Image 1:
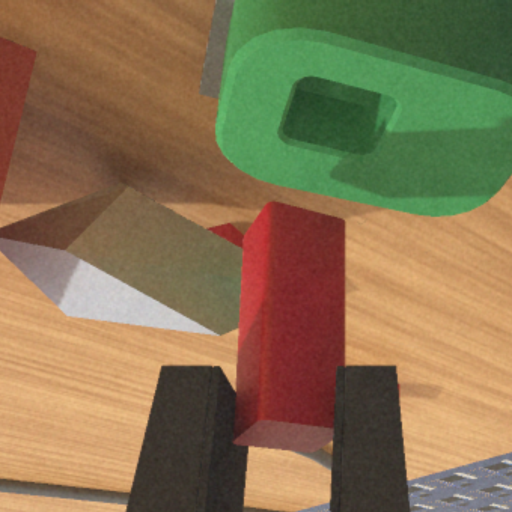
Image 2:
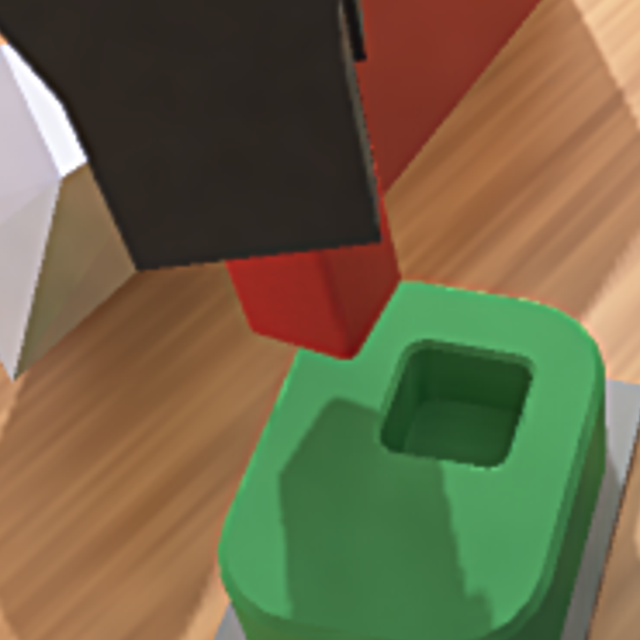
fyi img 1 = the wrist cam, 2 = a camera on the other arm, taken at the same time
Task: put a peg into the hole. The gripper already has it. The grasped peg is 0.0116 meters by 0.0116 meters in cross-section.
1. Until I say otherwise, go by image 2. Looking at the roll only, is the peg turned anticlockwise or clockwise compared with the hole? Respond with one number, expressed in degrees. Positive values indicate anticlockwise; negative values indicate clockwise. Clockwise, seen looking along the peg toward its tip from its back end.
-8.9
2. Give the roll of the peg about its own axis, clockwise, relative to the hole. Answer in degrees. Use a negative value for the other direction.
8.9
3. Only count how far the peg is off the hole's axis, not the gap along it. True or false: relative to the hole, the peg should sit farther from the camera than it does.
False
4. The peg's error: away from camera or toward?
Away from the camera.
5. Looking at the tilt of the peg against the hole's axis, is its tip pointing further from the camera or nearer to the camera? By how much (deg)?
1.8° further
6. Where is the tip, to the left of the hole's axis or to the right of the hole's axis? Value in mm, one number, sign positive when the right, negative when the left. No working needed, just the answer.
-10.5
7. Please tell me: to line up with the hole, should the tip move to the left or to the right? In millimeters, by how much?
10.5 mm right
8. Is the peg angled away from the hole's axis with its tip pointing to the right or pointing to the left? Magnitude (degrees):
1.9° right
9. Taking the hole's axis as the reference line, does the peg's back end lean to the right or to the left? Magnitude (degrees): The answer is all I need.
1.9° left
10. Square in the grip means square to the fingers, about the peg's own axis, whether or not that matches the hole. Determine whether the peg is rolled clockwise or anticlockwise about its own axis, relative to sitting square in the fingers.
clockwise
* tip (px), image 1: [294, 229]
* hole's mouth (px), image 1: [338, 121]
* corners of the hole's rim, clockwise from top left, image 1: [301, 76], [401, 102], [370, 161], [279, 140]
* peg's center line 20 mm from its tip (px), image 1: [290, 360]
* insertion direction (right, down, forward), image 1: [0.00, -0.92, 0.40]
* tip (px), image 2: [326, 301]
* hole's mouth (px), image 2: [456, 402]
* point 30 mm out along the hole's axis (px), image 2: [425, 199]
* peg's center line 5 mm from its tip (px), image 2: [316, 269]
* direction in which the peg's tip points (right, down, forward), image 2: [-0.01, 0.57, 0.82]
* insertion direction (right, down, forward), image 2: [-0.04, 0.60, 0.80]
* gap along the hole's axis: 9.9 mm
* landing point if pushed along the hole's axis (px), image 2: [341, 362]
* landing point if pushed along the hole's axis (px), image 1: [298, 172]
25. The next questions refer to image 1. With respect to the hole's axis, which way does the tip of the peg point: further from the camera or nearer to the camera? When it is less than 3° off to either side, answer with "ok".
ok
